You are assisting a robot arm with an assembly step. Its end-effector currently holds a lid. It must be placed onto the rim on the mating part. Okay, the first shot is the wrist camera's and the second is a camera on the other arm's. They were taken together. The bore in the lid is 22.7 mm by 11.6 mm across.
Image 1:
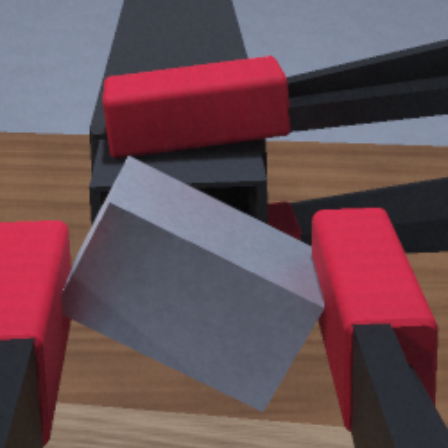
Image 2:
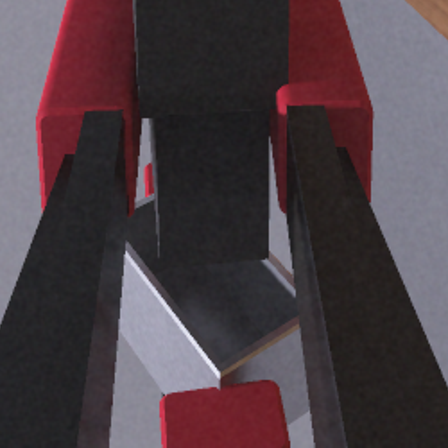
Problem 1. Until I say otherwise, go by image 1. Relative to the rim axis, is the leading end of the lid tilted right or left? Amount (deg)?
5° right
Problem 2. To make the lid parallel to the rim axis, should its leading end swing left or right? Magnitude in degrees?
5° left
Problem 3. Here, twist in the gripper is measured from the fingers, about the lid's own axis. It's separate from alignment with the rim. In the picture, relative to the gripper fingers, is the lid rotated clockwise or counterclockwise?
It's rotated clockwise.
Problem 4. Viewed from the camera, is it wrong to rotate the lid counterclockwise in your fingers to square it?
No
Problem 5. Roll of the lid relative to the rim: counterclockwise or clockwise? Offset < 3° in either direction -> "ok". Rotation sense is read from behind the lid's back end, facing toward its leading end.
clockwise
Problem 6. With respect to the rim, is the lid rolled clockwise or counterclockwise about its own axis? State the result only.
clockwise
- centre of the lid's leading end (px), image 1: (197, 250)
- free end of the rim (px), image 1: (179, 225)
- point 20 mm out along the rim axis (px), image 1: (180, 300)
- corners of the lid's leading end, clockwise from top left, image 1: (128, 154), (318, 249), (264, 343), (78, 252)
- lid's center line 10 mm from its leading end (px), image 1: (191, 290)
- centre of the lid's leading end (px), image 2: (206, 261)
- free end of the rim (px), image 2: (204, 191)
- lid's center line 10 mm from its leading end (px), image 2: (206, 326)
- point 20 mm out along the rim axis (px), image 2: (206, 333)
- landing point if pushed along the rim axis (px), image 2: (205, 203)
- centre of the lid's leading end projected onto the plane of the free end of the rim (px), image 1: (196, 224)
